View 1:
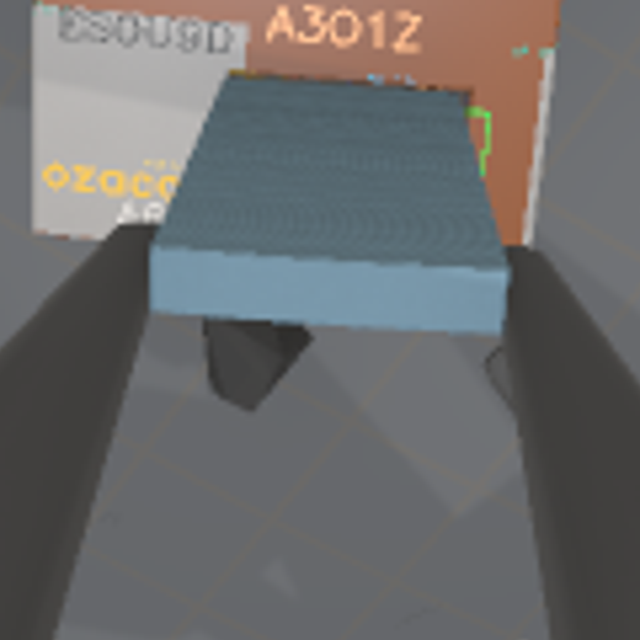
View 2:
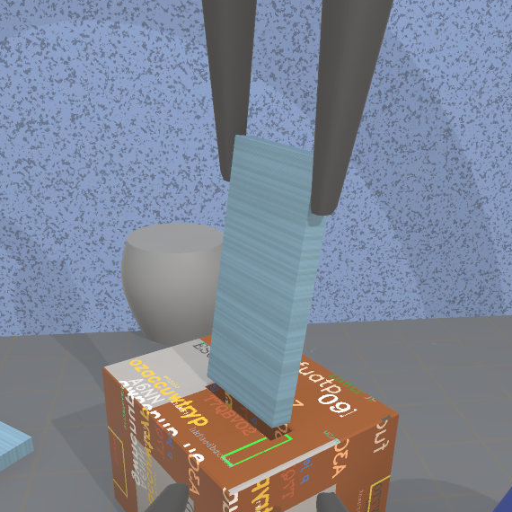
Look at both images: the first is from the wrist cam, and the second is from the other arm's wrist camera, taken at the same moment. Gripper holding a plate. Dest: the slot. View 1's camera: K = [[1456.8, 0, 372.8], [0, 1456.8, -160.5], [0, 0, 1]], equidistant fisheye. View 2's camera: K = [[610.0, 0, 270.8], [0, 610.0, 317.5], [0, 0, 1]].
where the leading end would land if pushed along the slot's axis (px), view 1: (340, 103)
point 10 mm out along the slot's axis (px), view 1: (344, 137)
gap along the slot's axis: 1.6 mm
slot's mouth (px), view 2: (246, 406)
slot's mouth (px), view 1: (347, 108)
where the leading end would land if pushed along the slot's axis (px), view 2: (246, 403)

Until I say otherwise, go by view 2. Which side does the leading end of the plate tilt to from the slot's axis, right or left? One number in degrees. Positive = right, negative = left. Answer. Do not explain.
-7

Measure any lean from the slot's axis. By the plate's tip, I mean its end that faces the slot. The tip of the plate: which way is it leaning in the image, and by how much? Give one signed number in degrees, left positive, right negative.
7°
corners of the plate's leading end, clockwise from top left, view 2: (206, 376), (223, 373), (289, 423), (271, 428)
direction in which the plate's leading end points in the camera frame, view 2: [-0.14, 0.92, 0.36]
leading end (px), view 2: (246, 398)

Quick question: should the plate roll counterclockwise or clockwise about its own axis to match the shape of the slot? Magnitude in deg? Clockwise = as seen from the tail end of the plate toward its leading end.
clockwise, 1 deg

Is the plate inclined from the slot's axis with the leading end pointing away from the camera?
no
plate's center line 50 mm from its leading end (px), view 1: (331, 230)

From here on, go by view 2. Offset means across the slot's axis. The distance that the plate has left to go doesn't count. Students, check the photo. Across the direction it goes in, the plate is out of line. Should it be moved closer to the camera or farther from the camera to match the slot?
Closer

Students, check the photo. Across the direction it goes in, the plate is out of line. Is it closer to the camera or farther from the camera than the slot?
Farther
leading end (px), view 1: (339, 107)
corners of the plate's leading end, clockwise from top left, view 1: (224, 76), (458, 92), (454, 136), (222, 121)
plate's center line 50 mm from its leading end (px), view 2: (272, 216)

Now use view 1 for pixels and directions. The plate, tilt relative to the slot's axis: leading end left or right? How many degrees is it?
left, 1 deg
